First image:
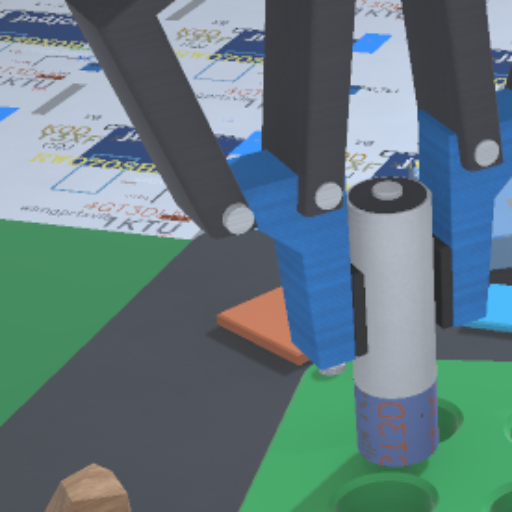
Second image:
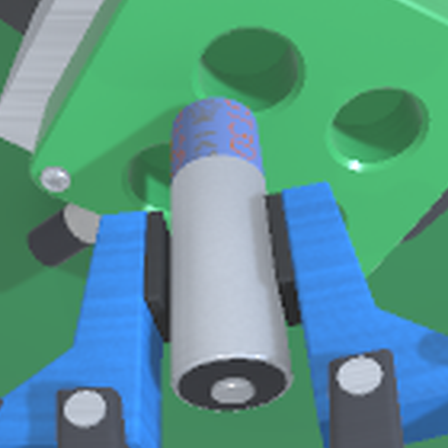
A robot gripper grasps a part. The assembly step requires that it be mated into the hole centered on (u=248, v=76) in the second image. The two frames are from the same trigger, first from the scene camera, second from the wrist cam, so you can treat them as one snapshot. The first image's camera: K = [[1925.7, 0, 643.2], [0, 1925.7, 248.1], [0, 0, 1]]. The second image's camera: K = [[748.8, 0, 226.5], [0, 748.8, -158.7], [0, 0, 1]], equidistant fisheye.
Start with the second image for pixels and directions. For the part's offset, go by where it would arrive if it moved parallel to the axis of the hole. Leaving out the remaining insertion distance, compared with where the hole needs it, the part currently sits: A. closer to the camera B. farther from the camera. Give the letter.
B

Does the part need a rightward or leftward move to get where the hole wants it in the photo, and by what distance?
Rightward, 6 mm

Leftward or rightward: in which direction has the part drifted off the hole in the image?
Leftward

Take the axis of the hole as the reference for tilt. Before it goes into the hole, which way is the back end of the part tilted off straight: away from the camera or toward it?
The back end is tilted 3.5° away from the camera.

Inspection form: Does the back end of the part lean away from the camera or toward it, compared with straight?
The back end leans 3.5° away from the camera.

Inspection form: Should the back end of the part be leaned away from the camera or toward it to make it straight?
The back end should be leaned 3.5° toward the camera.
